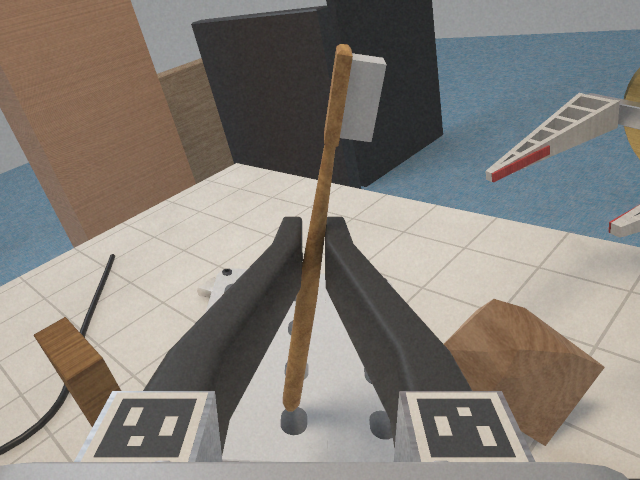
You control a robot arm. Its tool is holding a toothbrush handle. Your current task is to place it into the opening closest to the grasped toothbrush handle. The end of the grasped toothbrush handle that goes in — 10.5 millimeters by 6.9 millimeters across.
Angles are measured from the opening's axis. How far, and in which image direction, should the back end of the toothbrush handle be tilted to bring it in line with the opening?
4° to the left
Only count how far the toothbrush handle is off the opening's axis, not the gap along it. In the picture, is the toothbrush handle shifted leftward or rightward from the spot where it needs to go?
It's shifted leftward.
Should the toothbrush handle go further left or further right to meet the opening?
right
